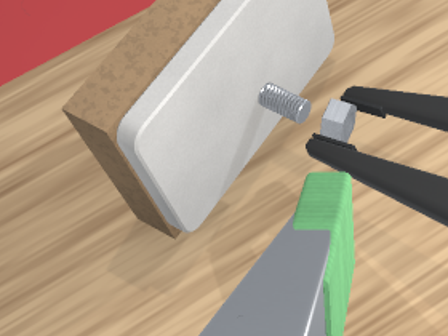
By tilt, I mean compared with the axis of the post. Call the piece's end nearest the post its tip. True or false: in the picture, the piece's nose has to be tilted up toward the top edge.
True
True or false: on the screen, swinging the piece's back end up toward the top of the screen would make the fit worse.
True
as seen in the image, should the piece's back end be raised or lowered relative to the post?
it should be lowered.
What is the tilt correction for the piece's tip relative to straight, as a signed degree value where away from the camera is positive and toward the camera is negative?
+7°
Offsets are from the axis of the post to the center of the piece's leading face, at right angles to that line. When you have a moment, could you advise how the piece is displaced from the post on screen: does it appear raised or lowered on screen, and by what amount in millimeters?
Raised, 1 mm
